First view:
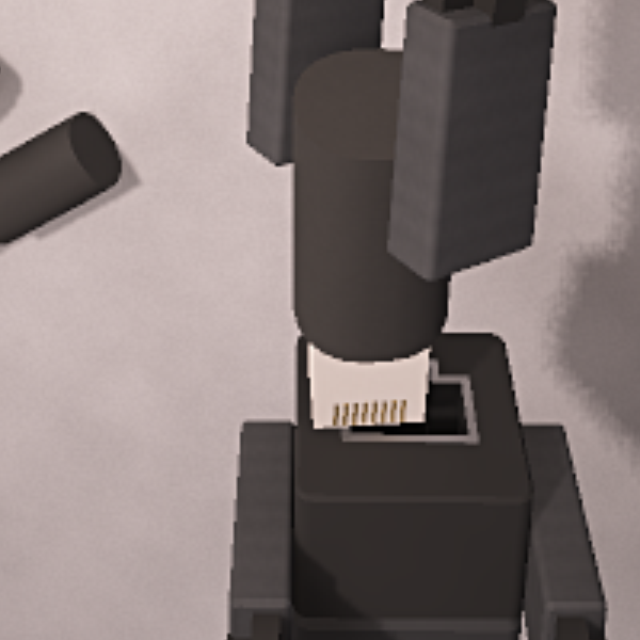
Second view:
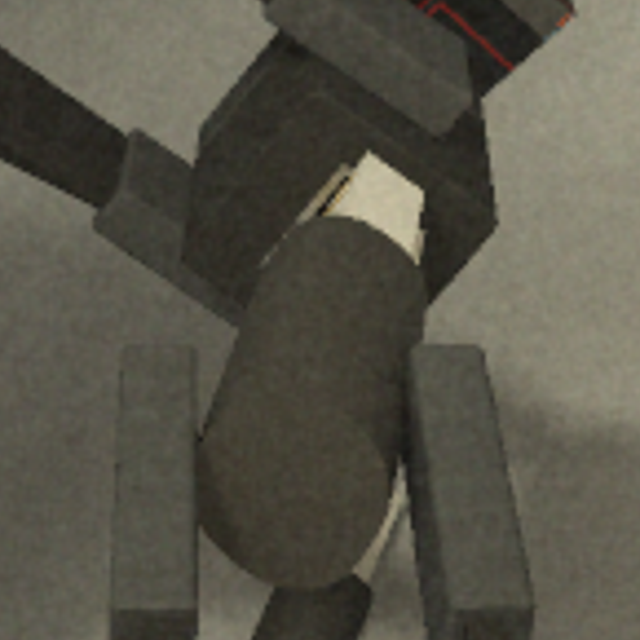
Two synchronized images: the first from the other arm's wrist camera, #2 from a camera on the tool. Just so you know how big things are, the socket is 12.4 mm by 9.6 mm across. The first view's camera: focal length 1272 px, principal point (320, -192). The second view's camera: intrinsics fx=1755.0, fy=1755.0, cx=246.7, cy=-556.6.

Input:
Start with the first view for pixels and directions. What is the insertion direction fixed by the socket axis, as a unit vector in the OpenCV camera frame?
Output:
[-0.02, 0.94, 0.33]
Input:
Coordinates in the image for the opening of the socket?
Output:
(407, 407)
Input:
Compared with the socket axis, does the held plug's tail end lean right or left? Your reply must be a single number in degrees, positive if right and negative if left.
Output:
0.4
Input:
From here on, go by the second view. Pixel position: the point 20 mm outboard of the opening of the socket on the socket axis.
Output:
(336, 381)
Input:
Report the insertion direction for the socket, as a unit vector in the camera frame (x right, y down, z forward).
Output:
[0.06, -0.17, 0.98]
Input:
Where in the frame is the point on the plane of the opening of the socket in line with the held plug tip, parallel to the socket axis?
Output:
(364, 207)
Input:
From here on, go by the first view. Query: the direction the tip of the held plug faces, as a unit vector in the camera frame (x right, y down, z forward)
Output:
[-0.01, 0.87, 0.50]
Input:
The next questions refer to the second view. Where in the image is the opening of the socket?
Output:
(338, 241)
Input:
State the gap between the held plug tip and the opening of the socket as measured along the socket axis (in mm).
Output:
1 mm
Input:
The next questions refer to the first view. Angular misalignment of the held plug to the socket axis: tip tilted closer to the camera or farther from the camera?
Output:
farther
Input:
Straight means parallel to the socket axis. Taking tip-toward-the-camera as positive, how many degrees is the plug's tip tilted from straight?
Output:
-10.6 degrees
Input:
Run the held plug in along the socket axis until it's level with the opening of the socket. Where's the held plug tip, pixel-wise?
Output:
(365, 408)
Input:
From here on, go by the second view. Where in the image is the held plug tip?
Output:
(364, 216)
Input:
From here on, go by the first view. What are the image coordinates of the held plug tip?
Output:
(365, 398)
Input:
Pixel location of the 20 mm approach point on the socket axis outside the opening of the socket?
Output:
(414, 252)
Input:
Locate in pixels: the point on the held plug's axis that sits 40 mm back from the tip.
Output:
(377, 117)
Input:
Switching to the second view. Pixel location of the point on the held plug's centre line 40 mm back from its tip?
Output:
(293, 472)
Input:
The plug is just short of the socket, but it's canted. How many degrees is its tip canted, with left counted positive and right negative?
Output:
-8.2°
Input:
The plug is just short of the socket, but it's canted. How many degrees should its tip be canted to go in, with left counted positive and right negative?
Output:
+8.2°
